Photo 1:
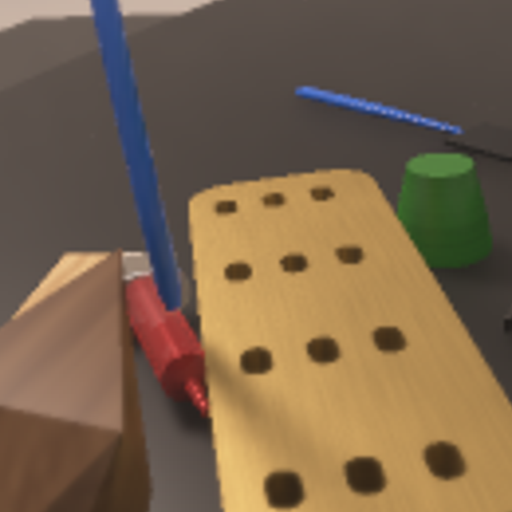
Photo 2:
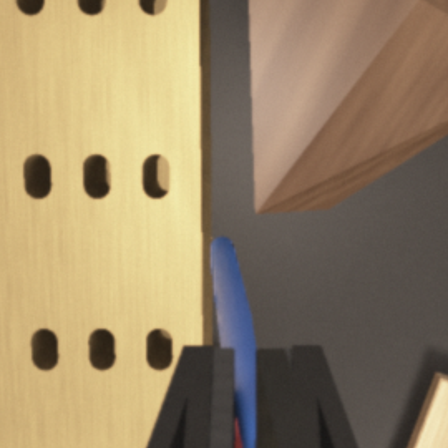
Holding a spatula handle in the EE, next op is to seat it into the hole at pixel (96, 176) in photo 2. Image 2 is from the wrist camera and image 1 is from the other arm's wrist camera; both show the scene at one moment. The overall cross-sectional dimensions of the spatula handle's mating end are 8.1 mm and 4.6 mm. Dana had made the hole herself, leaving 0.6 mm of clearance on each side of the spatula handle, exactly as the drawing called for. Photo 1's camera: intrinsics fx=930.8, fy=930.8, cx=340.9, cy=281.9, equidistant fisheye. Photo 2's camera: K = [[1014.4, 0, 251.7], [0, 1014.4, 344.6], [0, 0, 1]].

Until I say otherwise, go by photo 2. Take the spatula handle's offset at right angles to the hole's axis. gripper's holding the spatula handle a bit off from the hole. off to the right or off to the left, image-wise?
to the right
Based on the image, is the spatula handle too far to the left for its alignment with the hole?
No
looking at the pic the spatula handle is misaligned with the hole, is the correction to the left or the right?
to the left
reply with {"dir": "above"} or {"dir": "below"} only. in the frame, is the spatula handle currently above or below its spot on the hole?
{"dir": "below"}
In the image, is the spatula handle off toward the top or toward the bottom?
Bottom
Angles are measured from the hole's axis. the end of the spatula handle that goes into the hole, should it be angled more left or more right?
right
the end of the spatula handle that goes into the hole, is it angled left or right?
left
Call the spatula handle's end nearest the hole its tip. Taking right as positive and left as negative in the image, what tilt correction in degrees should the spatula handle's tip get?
3.7°
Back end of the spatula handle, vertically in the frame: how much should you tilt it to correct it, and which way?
4.6°, up
